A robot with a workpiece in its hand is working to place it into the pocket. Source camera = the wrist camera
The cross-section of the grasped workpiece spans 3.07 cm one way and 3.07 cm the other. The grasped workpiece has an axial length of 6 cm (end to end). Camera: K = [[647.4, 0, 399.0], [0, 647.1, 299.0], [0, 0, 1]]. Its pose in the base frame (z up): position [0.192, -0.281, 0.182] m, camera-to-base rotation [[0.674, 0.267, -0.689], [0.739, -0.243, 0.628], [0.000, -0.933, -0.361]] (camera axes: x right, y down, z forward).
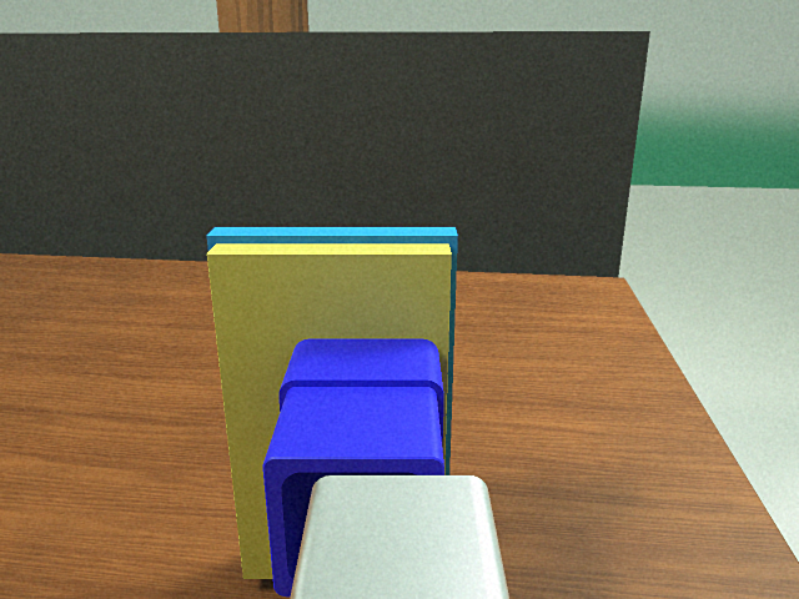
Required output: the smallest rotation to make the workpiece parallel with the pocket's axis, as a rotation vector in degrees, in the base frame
[0, 0, 0]
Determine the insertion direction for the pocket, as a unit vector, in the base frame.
[-0.74, 0.67, 0.00]
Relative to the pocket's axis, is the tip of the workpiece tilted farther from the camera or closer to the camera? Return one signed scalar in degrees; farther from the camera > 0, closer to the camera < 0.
0
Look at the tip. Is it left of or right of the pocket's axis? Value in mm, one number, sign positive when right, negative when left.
9.3
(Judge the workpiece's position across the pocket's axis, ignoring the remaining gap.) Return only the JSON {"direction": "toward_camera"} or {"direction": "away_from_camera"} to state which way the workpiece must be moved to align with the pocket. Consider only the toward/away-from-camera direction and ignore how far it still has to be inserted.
{"direction": "away_from_camera"}
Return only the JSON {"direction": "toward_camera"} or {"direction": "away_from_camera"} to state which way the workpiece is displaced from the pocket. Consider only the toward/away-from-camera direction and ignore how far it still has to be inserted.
{"direction": "toward_camera"}
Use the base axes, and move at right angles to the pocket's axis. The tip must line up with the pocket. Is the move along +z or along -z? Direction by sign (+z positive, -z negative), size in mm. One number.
-23.0
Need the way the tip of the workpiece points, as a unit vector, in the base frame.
[-0.74, 0.68, 0.00]
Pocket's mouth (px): (355, 531)
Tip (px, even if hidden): (400, 543)
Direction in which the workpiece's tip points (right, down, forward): [0.00, -0.36, 0.93]
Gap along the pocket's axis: 29.6 mm
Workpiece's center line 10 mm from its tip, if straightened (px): (400, 585)
